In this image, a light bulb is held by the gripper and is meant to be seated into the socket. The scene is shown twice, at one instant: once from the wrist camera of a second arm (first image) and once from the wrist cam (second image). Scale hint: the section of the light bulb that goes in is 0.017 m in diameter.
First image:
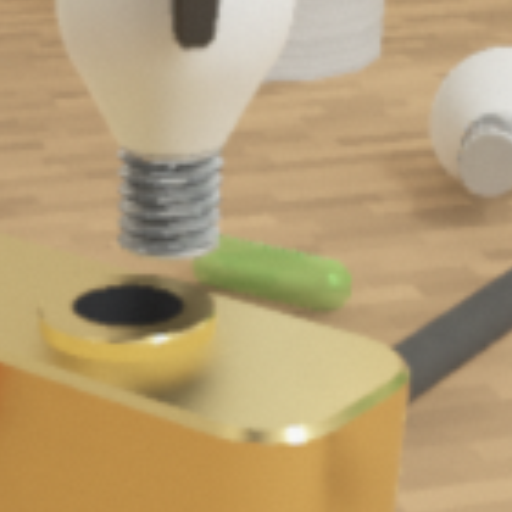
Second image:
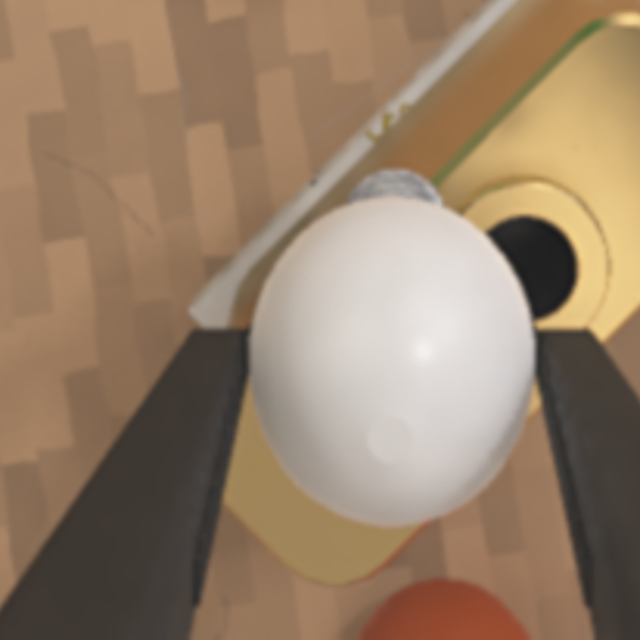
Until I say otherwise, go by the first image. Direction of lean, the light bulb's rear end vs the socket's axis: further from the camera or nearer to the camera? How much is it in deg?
further, 1°
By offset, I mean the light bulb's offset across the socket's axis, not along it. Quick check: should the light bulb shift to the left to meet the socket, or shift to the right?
It should shift to the left.
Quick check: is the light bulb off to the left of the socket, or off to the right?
It's off to the right.
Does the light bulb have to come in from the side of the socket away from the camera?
Yes
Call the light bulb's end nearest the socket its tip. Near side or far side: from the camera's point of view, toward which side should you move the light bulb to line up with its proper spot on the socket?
Near side
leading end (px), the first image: (168, 244)
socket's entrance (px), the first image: (127, 305)
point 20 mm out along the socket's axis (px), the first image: (127, 175)
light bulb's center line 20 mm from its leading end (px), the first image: (171, 120)
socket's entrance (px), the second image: (525, 268)
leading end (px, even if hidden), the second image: (394, 219)
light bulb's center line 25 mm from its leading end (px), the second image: (393, 298)
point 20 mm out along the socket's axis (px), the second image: (541, 337)
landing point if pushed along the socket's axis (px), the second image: (394, 215)
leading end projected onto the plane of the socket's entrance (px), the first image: (167, 254)
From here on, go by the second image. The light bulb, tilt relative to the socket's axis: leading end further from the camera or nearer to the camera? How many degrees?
further, 1°
